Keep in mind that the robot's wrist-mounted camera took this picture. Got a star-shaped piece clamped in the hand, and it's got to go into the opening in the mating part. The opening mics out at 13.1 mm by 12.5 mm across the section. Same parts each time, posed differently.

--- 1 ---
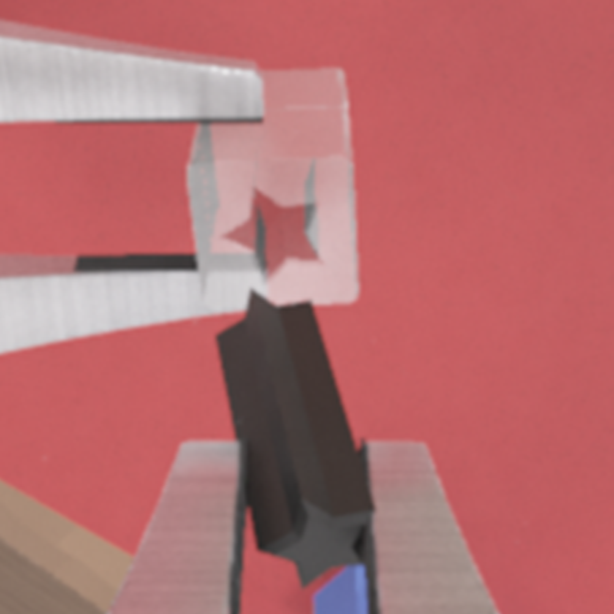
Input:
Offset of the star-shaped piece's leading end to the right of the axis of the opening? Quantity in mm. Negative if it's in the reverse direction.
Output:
0

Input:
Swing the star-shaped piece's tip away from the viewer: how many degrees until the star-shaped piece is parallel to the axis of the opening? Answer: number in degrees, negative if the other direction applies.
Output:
6

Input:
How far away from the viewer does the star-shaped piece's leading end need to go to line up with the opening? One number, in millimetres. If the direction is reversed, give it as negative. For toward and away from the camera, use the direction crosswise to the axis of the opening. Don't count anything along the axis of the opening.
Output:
-2
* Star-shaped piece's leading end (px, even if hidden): [267, 326]
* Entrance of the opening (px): [275, 235]
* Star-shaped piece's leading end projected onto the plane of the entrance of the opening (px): [271, 246]
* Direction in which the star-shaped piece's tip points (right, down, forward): [-0.20, -0.67, 0.71]
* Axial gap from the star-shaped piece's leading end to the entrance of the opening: 23 mm

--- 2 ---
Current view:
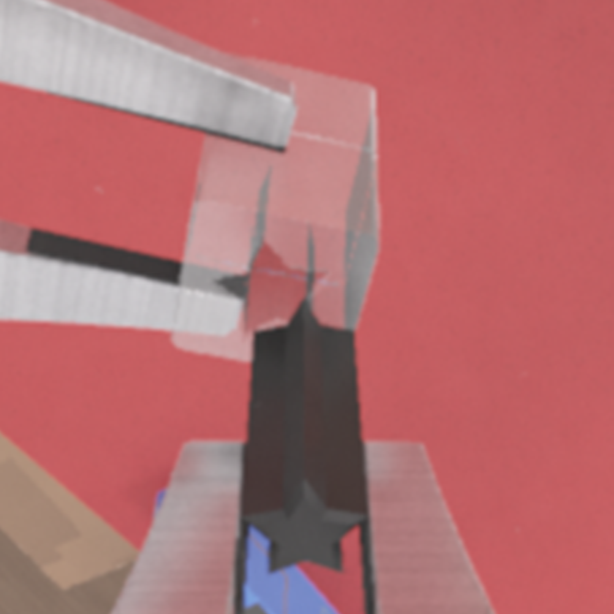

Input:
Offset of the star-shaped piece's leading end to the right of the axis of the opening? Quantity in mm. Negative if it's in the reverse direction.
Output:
4

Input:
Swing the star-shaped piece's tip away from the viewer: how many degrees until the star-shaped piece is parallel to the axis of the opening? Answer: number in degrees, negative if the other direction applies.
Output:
-7

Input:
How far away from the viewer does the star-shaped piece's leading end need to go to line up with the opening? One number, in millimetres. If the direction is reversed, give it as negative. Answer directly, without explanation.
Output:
-6
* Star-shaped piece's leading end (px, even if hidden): [304, 342]
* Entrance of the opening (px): [272, 294]
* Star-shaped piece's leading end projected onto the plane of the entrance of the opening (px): [304, 338]
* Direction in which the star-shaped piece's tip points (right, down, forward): [-0.05, -0.60, 0.80]
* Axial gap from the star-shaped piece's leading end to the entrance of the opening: 1 mm

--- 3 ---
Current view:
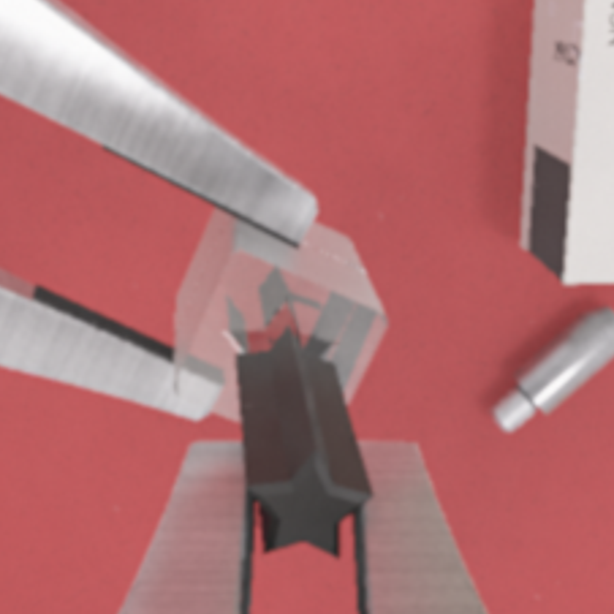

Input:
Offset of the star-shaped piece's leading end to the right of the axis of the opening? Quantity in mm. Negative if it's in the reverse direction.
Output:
0

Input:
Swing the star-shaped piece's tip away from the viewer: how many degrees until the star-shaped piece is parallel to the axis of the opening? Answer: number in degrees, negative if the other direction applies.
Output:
0
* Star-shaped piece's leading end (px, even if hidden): [282, 371]
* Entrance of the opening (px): [280, 355]
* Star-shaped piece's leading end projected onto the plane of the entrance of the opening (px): [279, 356]
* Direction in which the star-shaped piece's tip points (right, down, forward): [-0.13, -0.46, 0.88]
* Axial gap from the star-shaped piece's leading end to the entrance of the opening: 6 mm

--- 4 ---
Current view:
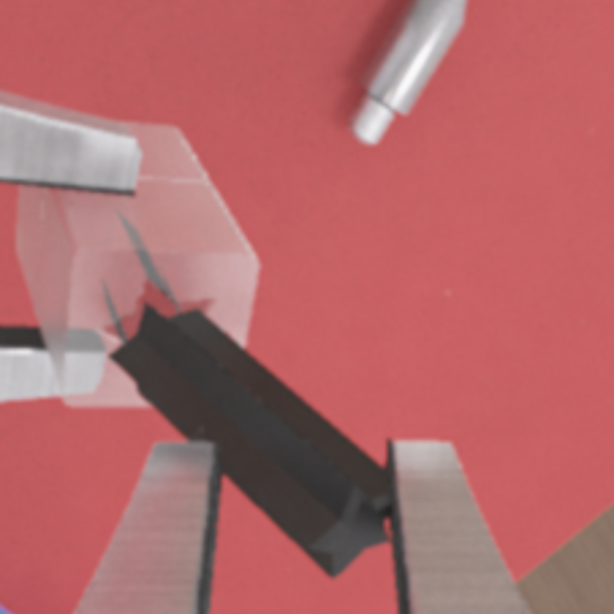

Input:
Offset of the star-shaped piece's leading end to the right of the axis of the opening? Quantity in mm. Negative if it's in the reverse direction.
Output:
-1

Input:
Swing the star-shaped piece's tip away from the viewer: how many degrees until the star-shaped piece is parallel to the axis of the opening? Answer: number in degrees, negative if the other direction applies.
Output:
10

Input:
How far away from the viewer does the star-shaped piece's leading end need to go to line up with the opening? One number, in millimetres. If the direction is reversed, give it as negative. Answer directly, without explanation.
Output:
1
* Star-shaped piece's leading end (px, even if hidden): [152, 340]
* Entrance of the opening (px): [160, 331]
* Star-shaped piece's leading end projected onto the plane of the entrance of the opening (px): [146, 327]
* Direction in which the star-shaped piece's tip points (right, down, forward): [-0.64, -0.57, 0.52]
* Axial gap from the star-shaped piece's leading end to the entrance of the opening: 3 mm

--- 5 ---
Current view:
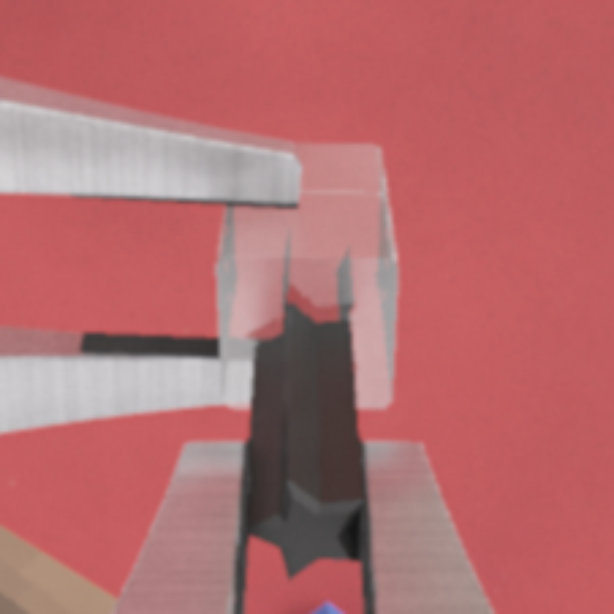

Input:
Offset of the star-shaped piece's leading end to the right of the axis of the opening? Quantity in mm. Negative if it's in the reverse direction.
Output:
0

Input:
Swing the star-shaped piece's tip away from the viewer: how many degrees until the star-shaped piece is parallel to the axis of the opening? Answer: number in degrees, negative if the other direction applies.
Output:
0

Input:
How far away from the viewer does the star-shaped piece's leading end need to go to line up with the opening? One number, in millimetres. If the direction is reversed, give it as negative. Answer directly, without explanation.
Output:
0
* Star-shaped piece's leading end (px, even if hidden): [307, 343]
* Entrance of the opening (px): [307, 336]
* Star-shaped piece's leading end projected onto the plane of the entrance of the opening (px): [307, 336]
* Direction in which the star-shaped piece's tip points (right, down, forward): [-0.05, -0.60, 0.80]
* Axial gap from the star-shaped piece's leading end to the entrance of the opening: 2 mm

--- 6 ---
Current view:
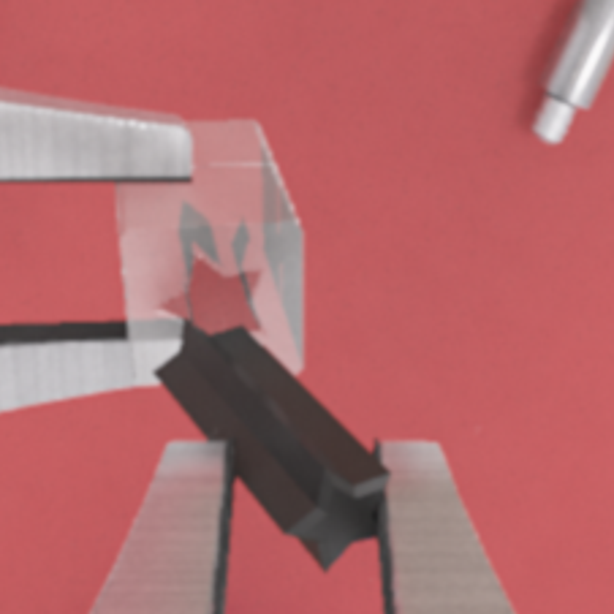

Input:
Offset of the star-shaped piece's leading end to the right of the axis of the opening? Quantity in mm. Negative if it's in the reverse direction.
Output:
-3

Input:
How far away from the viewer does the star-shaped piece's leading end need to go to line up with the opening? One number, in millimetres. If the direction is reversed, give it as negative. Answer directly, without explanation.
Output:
-3
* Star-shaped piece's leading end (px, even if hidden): [200, 358]
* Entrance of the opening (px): [216, 306]
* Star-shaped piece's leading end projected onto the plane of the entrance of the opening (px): [195, 333]
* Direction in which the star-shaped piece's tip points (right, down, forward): [-0.47, -0.51, 0.72]
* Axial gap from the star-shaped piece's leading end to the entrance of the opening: 7 mm
